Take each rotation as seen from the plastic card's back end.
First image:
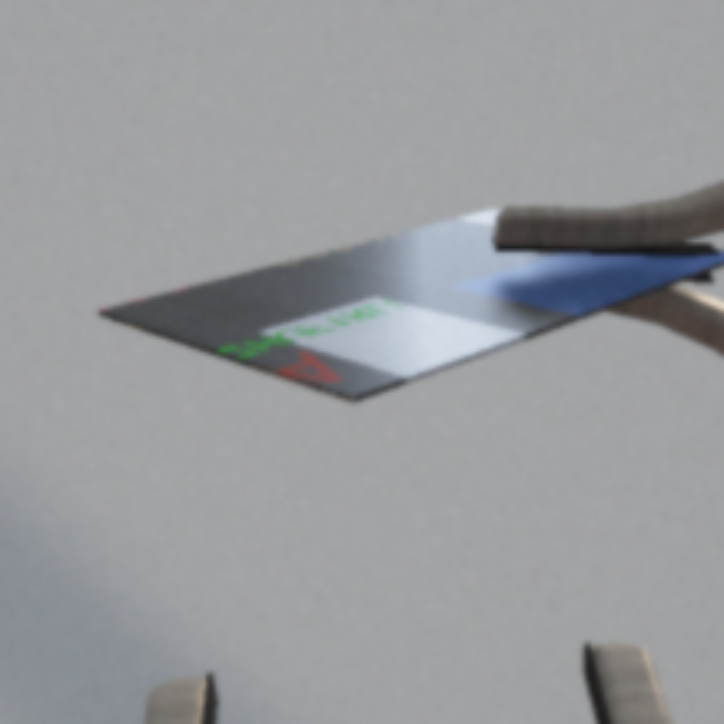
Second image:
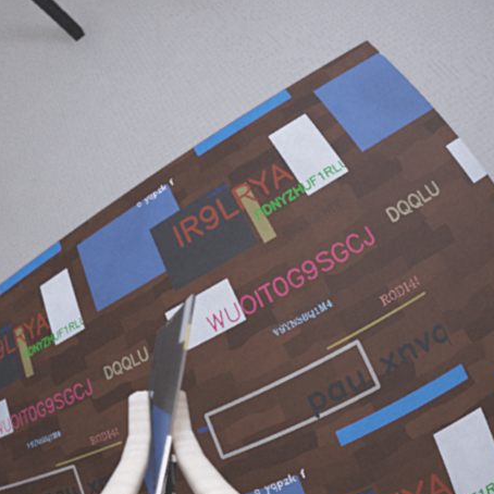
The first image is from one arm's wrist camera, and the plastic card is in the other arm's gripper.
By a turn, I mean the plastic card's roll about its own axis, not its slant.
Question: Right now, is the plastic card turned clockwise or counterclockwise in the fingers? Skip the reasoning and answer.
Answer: clockwise

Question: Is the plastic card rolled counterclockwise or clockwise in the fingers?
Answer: clockwise
